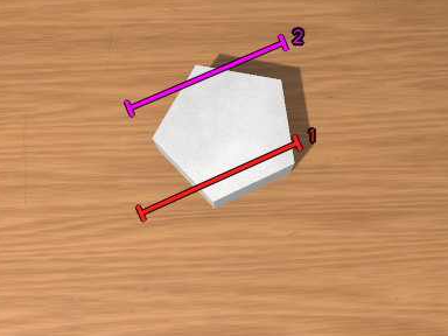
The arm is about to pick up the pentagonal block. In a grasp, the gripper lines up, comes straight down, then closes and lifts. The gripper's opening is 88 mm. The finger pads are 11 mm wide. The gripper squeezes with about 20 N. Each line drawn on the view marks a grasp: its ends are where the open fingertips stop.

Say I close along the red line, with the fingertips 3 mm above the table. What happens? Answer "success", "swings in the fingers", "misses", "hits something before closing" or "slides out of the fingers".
success
